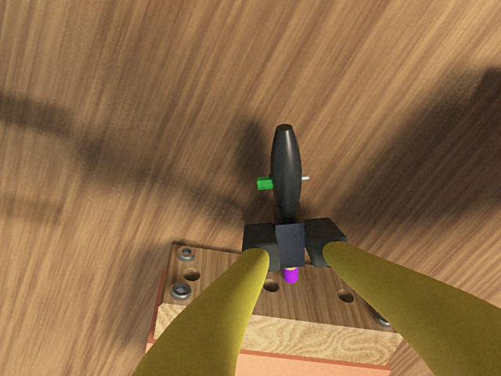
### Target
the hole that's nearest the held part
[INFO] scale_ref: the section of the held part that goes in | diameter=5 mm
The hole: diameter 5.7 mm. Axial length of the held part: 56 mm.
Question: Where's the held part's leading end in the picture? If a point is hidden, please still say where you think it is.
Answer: [290, 278]
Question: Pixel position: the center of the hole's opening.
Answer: [270, 285]
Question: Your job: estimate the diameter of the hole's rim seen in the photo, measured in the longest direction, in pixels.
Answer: 18
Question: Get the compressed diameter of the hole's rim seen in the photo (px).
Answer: 12
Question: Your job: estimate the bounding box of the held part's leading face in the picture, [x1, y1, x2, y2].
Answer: [284, 274, 296, 283]
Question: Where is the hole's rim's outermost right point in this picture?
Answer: [279, 288]
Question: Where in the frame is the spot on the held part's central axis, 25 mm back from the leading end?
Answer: [288, 220]
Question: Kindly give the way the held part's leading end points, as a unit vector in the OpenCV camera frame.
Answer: [0.09, 0.82, 0.56]
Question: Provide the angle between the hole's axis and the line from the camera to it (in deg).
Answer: 46
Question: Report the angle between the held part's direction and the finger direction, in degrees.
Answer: 63
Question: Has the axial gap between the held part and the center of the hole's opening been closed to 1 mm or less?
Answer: yes
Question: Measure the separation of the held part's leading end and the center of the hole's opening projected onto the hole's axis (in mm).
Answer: 0.8
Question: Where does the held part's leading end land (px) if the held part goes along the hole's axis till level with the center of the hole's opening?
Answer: [290, 280]
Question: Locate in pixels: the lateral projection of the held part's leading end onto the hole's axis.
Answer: [271, 283]
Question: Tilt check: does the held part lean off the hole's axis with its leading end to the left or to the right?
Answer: right
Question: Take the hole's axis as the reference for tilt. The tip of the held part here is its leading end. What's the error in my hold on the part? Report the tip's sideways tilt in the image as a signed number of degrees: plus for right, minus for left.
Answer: 16°
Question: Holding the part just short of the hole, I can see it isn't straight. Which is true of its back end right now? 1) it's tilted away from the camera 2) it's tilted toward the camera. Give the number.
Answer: 2
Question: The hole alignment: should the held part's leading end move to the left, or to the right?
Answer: left
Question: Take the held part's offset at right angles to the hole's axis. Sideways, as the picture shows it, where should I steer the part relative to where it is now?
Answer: Further left
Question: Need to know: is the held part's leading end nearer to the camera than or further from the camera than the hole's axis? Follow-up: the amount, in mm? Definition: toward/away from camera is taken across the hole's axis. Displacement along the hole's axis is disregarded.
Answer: 5.7 mm further
